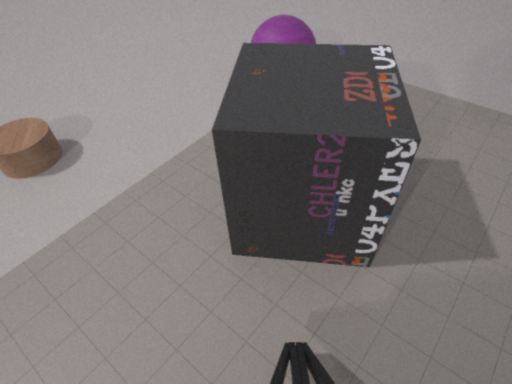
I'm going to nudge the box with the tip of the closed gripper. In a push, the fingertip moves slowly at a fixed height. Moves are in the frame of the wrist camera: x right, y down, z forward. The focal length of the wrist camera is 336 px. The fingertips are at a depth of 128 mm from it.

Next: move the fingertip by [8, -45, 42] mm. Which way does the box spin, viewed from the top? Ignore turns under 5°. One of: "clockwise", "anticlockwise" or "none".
none

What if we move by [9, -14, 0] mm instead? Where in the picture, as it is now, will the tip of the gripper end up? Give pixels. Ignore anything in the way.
[317, 311]
